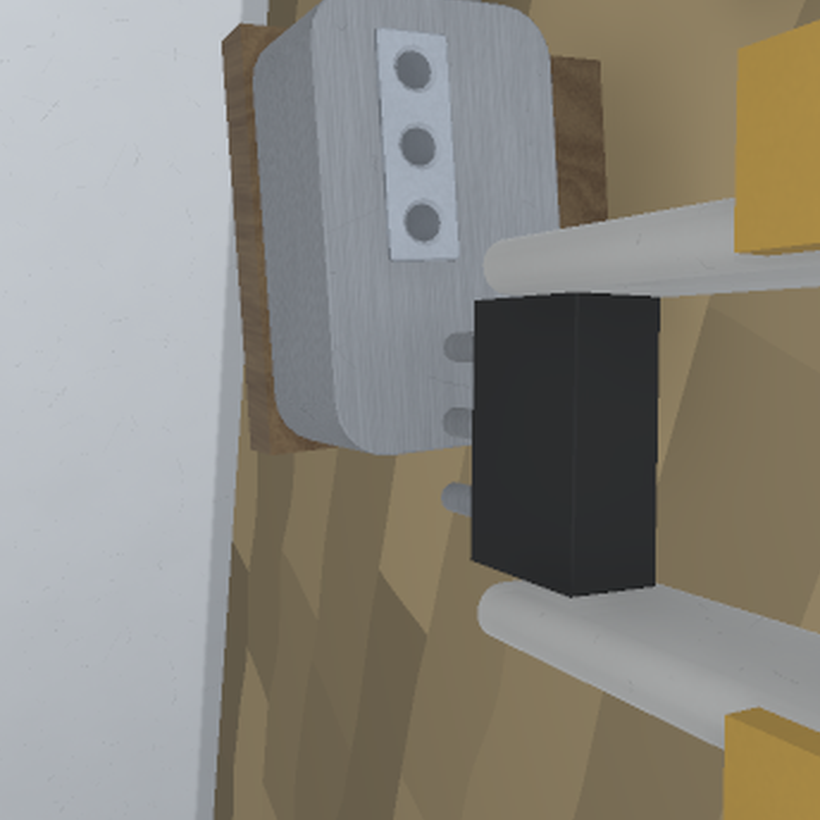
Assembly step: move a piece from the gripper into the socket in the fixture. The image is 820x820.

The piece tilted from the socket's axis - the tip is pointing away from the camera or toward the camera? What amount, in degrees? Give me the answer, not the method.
0.0°

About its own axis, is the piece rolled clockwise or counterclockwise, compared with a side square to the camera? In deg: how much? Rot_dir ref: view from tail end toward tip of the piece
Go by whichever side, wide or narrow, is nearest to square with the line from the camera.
Counterclockwise, 7.8°

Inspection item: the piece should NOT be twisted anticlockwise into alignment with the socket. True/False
False

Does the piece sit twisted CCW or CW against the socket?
It sits twisted 4.9° CW.

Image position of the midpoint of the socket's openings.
(420, 145)

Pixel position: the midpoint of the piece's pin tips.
(455, 422)

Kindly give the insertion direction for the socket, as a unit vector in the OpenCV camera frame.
[-0.53, -0.02, 0.85]

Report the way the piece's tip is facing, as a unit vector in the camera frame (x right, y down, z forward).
[-0.53, -0.02, 0.85]

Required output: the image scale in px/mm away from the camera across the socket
5.7

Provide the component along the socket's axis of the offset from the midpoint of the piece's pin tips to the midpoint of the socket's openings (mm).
2 mm

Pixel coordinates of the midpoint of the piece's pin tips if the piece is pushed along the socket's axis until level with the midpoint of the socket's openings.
(450, 421)
